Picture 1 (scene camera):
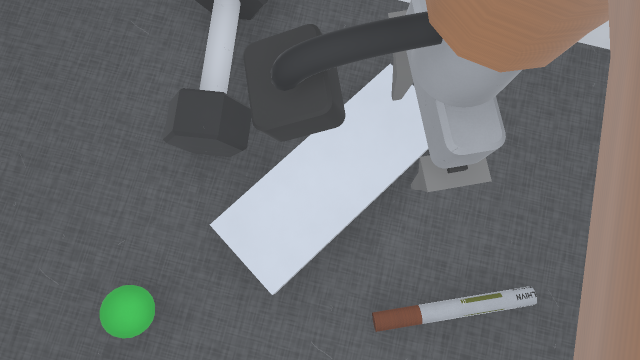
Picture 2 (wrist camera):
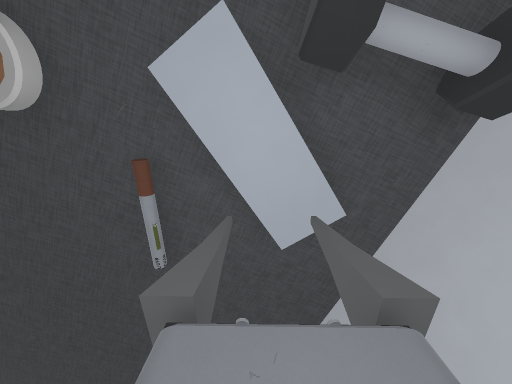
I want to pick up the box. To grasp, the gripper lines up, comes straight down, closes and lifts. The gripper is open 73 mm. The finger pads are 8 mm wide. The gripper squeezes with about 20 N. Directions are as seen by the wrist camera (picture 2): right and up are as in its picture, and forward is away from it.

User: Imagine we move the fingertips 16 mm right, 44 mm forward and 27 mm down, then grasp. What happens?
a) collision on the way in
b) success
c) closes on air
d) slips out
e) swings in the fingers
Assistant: d

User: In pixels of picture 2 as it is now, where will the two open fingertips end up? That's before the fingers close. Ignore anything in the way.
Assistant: (250, 236) and (313, 237)

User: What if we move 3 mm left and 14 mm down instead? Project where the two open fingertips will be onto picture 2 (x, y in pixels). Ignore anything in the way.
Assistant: (229, 233) and (307, 234)

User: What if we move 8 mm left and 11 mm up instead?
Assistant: (223, 207) and (301, 207)
